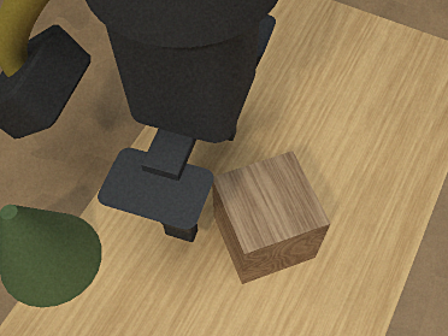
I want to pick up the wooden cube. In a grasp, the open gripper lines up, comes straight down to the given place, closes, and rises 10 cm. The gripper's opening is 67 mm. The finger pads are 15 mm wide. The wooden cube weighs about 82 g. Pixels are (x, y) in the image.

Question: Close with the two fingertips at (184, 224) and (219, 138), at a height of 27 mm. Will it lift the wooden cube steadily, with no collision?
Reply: No.
